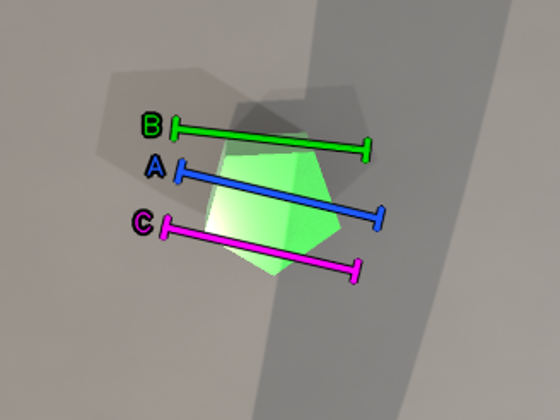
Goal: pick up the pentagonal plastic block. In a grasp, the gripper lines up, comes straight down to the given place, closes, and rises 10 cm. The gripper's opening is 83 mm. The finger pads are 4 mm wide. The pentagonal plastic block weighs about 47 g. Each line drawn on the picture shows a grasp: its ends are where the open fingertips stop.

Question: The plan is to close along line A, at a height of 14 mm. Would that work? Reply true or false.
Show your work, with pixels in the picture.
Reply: Open fingertips: (180, 171) and (379, 218)
Way in: clear.
The fingers overlap it by 14 mm from their tips.
Width at the pads: 49 mm
Once gripped, the pads press on it about 10° from head-on.
Weight: about 47 g
Center of mass: (269, 198), 3 mm horizontally from the middle of where it's gripped
The pads can hold that.
Answer: true
